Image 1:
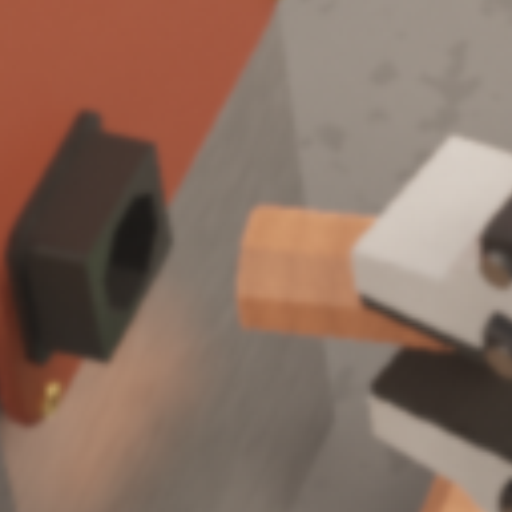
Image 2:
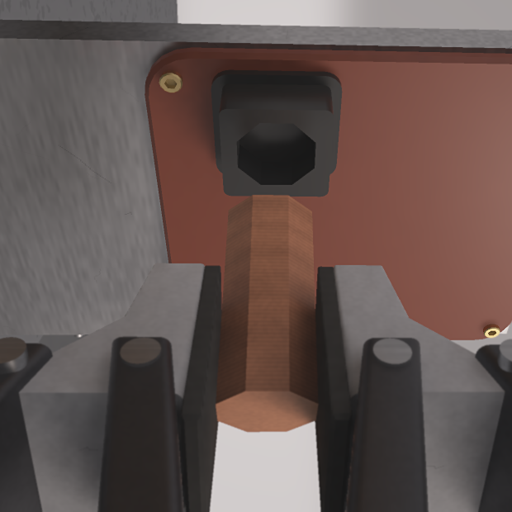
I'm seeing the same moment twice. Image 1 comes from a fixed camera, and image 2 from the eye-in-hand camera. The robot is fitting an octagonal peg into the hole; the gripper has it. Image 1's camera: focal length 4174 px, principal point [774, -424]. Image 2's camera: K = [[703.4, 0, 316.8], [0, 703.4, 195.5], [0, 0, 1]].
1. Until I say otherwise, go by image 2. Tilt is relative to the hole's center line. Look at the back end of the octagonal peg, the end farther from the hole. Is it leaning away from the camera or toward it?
Away
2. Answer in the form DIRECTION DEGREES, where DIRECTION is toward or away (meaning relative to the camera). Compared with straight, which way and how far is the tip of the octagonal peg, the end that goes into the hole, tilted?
toward 9
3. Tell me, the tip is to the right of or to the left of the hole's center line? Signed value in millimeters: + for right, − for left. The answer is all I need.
-0.9
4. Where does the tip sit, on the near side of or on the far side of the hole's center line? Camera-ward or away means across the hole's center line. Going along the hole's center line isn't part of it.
far side
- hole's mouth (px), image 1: [130, 253]
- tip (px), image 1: [253, 266]
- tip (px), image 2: [270, 221]
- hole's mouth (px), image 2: [276, 155]
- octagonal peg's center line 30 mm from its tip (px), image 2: [267, 385]
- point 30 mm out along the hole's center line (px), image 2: [274, 276]
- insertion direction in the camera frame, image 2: [-0.03, -0.66, 0.75]
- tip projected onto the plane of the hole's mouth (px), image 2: [271, 167]
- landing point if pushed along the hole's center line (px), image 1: [141, 240]
